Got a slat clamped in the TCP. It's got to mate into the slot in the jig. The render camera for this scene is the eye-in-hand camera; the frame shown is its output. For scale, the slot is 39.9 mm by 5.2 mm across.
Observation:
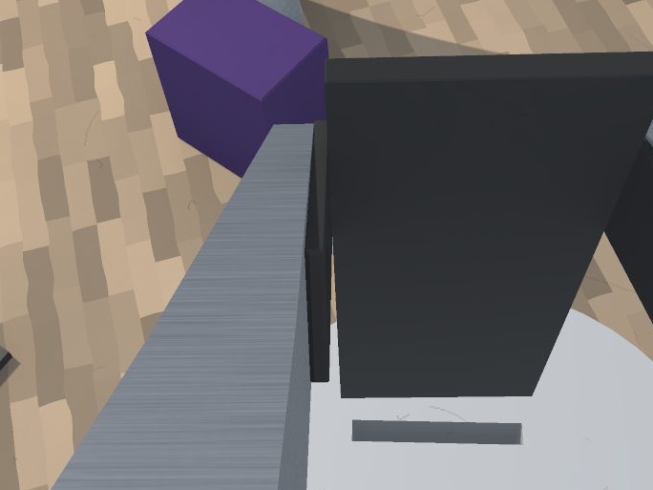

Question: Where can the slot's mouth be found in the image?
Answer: (436, 432)

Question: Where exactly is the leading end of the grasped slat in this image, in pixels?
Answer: (435, 388)

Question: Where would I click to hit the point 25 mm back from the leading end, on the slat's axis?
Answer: (445, 337)

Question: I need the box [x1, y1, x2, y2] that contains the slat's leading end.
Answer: [340, 379, 531, 398]

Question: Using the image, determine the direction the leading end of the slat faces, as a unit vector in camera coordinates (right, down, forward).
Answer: [0.04, 0.54, 0.84]

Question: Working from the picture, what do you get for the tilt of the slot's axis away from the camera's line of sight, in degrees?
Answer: 19.8

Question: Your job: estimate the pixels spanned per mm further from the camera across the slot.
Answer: 4.1

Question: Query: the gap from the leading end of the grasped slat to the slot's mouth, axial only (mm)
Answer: 34.0

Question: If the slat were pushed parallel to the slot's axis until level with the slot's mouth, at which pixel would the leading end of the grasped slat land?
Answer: (429, 444)

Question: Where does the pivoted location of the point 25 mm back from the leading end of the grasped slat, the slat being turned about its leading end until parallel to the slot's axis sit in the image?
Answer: (441, 335)

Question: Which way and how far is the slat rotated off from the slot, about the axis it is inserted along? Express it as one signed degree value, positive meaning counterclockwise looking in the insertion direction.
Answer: +2.3°

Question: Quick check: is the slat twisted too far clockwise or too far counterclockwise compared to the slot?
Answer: counterclockwise

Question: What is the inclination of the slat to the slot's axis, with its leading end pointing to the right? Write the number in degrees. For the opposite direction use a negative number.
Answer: -1.6

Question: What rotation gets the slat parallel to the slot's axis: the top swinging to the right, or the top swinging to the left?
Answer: Left

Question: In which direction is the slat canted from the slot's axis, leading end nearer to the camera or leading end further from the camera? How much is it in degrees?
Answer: 0.7 deg further

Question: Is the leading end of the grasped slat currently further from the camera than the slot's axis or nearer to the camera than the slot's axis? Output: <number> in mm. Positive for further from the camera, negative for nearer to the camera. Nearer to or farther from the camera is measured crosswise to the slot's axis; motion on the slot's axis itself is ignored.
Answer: -3.3
